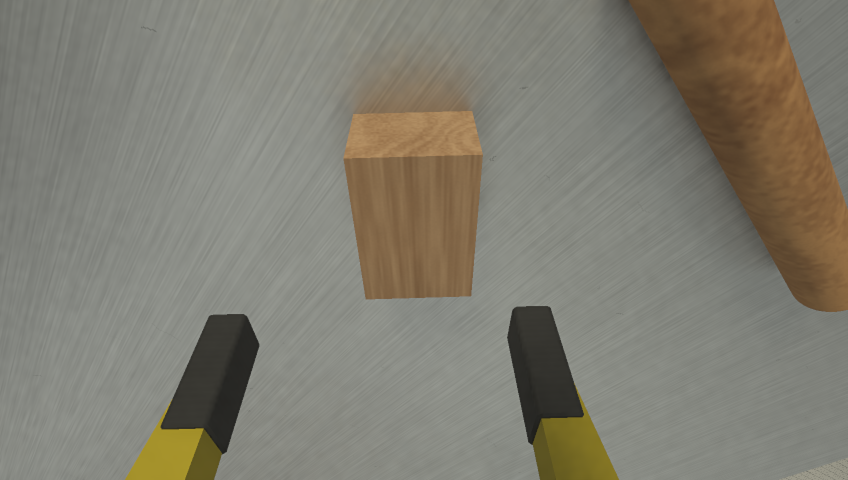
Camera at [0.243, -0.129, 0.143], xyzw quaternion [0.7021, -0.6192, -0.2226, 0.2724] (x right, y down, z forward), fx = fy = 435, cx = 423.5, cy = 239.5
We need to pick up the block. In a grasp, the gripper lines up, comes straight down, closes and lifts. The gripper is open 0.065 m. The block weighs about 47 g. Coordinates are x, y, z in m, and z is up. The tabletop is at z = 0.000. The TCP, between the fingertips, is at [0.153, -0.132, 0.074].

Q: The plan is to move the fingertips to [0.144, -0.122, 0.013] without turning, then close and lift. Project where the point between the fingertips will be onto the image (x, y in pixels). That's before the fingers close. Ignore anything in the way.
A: [361, 207]

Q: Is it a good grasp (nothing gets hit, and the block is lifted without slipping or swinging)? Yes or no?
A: No
